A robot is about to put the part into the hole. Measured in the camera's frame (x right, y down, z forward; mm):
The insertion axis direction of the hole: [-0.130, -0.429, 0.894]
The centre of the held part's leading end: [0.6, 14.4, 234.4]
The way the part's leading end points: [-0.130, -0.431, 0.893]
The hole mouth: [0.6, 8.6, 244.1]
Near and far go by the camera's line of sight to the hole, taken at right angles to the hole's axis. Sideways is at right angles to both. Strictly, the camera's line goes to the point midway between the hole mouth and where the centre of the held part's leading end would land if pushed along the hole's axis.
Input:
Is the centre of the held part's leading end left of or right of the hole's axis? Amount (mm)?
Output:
1.7 mm left
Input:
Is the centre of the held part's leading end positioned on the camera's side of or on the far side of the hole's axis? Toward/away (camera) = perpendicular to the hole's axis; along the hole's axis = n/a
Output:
Far side
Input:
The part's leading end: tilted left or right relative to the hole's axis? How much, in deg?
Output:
0°
